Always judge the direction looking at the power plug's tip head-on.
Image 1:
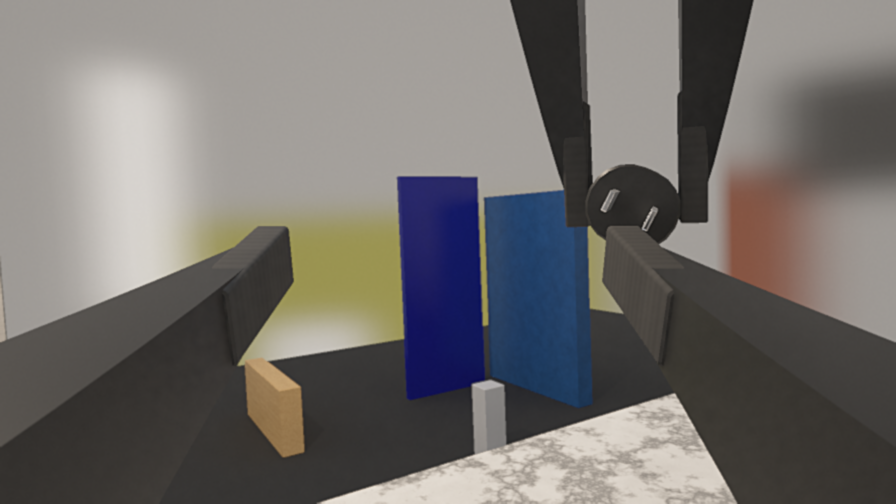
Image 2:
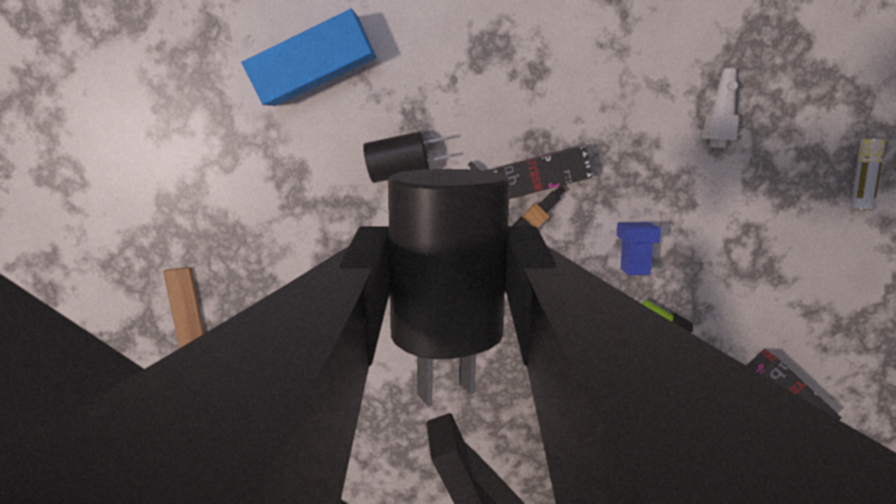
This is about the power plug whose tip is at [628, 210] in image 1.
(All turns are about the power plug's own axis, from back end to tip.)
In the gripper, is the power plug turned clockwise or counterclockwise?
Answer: clockwise
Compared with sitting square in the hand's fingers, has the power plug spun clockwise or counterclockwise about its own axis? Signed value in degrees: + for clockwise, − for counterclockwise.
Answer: +28
